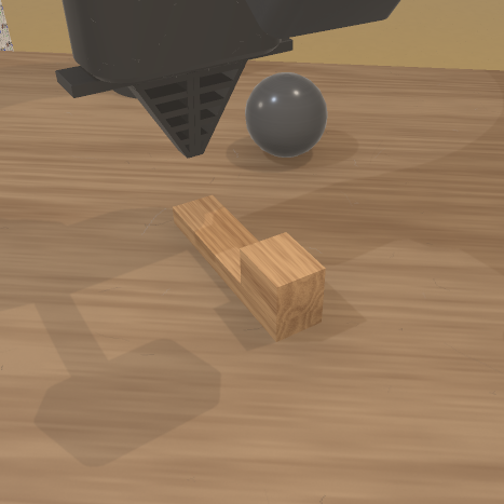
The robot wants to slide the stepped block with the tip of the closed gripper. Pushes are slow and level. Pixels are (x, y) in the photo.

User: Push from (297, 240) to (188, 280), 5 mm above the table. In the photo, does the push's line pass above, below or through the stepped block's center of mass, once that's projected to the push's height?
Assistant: Above it

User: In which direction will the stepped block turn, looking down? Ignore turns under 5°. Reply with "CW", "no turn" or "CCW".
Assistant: CCW
